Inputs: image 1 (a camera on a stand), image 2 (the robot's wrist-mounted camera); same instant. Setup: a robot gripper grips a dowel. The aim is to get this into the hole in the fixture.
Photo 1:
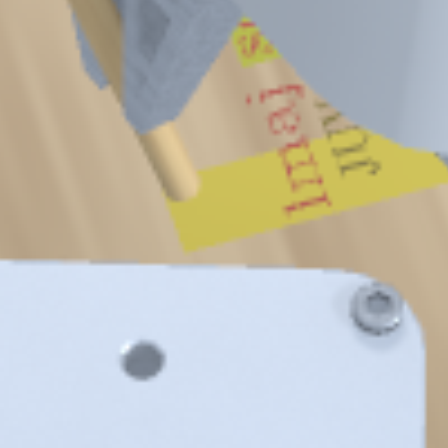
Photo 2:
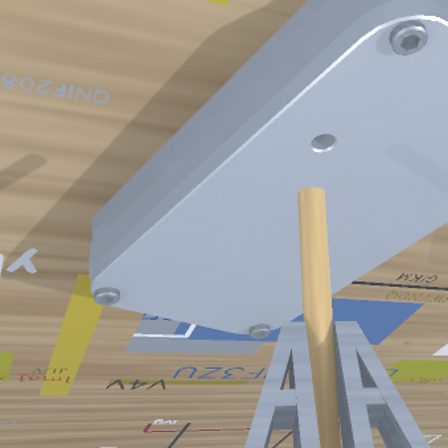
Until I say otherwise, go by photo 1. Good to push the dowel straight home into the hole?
No. Tilt the dowel's rear end 13° to the right, pivoting on its tip. Shift the dowel 4.5 mm to the left and 11.5 mm nearer to the camera. Then slide it straight in.
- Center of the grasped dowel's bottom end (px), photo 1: [181, 184]
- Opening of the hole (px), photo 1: [142, 359]
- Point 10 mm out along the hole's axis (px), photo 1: [141, 316]
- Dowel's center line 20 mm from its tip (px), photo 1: [138, 96]
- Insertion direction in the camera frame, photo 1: [-0.04, 0.37, 0.93]
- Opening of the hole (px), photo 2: [323, 143]
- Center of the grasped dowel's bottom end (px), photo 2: [311, 192]
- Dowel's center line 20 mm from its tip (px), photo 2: [318, 320]
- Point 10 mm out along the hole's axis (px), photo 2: [334, 186]
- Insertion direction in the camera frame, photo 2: [-0.16, -0.81, 0.57]
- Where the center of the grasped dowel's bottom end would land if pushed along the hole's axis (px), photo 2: [291, 106]
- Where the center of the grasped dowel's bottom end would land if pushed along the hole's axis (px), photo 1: [182, 267]
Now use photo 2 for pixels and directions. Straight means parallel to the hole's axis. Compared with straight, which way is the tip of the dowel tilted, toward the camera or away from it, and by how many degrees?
Toward the camera, 10°
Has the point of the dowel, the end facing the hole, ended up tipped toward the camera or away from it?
Toward the camera
